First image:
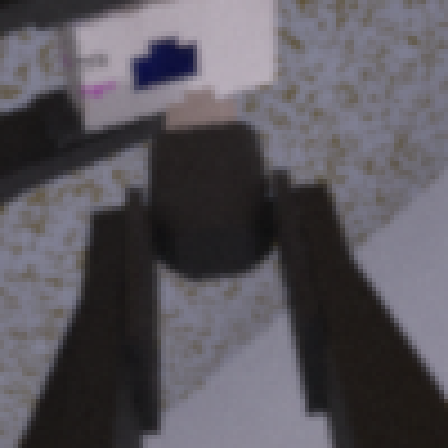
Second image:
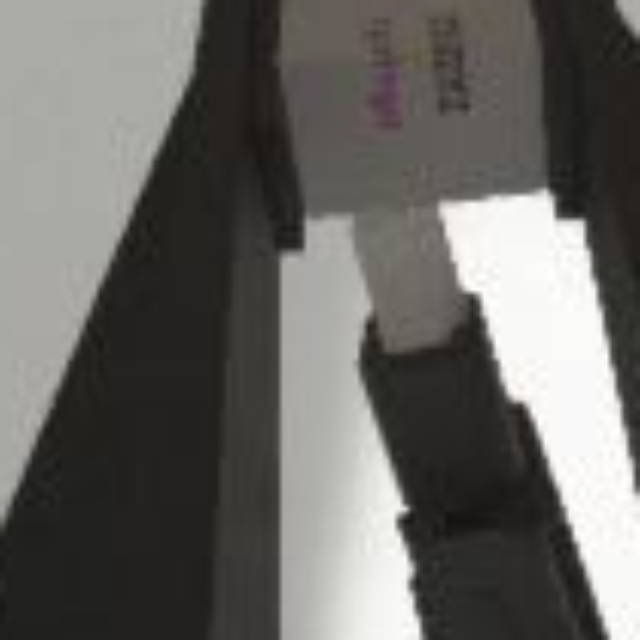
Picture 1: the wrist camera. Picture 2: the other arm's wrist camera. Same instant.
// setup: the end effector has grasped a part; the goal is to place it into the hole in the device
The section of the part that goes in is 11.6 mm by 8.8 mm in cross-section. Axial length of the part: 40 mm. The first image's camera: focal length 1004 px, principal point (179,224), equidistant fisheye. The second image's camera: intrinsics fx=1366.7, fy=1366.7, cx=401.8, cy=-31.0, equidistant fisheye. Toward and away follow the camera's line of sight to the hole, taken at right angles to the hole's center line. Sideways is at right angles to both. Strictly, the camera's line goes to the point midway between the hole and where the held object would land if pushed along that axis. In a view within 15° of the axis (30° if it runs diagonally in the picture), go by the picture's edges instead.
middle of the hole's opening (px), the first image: (165,66)
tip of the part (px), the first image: (202,117)
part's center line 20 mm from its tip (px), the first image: (208,178)
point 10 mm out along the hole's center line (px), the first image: (185,96)
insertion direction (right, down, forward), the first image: [-0.34, -0.62, 0.71]
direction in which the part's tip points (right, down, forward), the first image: [-0.03, -0.55, 0.83]
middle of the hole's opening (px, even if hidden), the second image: (405,118)
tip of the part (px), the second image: (382,203)
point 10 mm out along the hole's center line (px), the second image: (415,197)
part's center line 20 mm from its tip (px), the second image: (431,365)
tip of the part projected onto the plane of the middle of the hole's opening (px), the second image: (369,111)
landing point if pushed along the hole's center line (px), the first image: (178,81)

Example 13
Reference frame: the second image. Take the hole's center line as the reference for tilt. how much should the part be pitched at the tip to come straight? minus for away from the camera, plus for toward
+18°

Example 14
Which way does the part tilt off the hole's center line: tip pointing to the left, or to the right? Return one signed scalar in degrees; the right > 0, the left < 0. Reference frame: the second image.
-8

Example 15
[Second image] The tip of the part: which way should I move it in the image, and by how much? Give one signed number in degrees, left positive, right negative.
-8°

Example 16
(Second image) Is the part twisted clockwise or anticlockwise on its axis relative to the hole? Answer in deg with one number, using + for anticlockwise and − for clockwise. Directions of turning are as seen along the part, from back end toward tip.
2

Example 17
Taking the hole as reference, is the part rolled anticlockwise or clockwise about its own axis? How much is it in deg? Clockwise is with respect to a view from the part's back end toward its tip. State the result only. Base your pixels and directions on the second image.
2° anticlockwise

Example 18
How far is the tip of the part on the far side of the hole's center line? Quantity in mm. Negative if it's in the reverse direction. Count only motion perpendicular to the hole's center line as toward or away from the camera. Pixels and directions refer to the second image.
2.2

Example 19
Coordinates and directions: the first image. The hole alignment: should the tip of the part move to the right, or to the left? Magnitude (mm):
0.5 mm left
